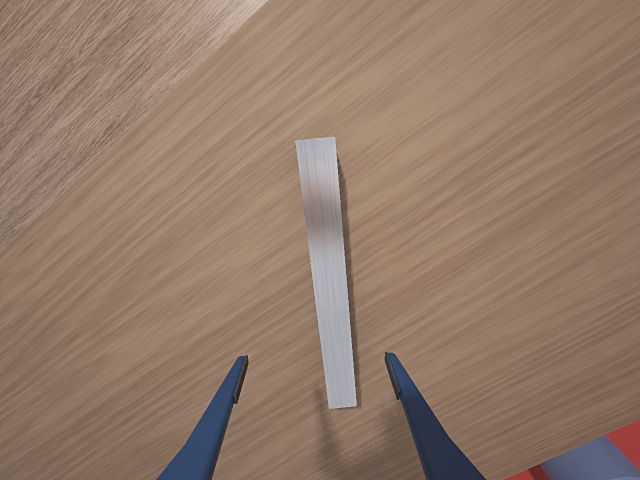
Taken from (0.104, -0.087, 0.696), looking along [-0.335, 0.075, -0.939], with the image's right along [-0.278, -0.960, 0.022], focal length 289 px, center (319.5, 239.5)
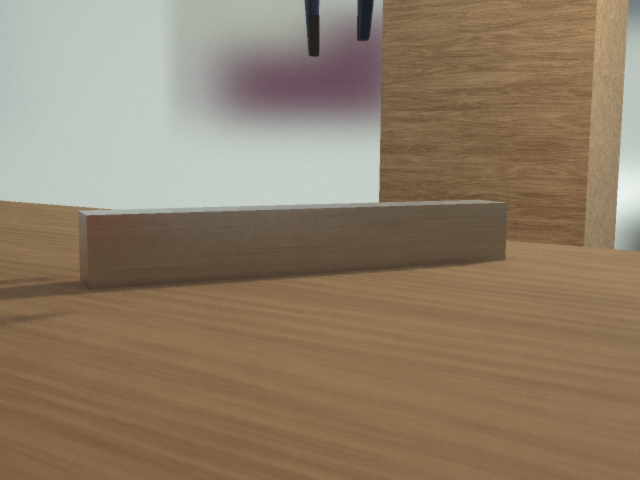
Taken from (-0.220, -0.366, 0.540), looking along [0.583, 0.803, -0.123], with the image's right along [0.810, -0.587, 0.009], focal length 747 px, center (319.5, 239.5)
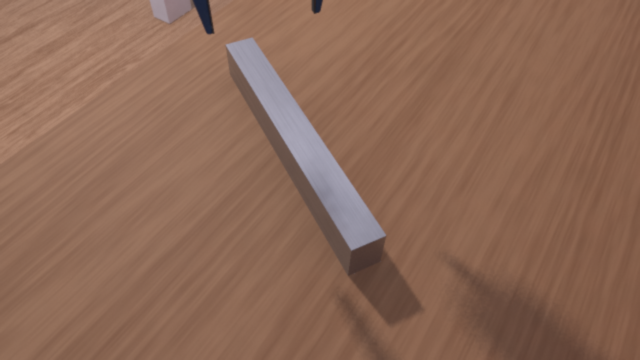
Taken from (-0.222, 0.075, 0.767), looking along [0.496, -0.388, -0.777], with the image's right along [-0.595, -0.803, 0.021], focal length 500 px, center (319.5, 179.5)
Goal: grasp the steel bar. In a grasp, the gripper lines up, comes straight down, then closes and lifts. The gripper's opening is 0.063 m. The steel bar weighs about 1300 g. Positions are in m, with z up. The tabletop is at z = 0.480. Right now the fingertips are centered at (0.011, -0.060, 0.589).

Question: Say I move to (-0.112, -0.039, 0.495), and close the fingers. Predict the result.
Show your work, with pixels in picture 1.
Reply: Open fingertips: (296, 392) and (365, 390)
Their height above the table: 0.015 m
Way in: clear.
The fingers overlap it by 0.016 m from their tips.
Width at the pads: 0.024 m
Once gripped, the pads press on it head-on.
Weight: about 1300 g
Center of mass: (330, 286), 0.109 m horizontally from the middle of where it's gripped
That's more twist than the pads can resist.
Answer: It swings in the fingers, since they grip too far from its center of mass.

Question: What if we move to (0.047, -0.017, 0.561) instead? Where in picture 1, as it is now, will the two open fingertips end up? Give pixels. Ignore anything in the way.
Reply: (156, 287) and (277, 285)

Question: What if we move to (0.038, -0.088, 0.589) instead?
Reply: (286, 293) and (434, 291)
